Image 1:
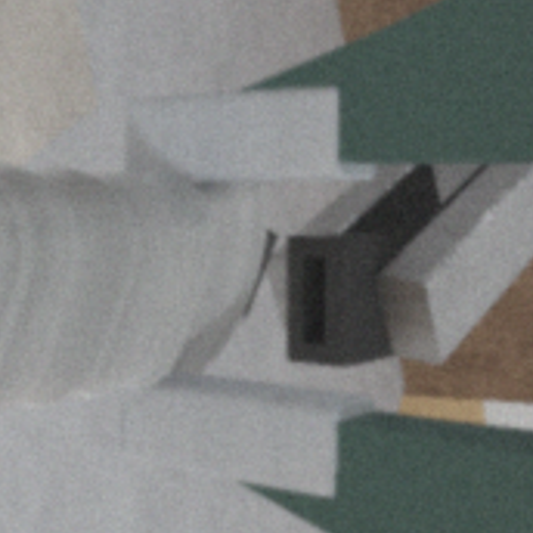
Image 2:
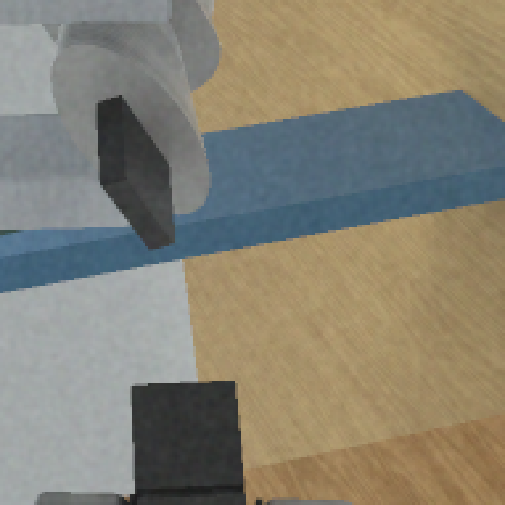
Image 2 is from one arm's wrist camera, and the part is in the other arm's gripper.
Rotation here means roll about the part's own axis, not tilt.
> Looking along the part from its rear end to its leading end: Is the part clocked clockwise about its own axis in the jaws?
Yes
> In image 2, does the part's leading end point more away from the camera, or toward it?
Toward
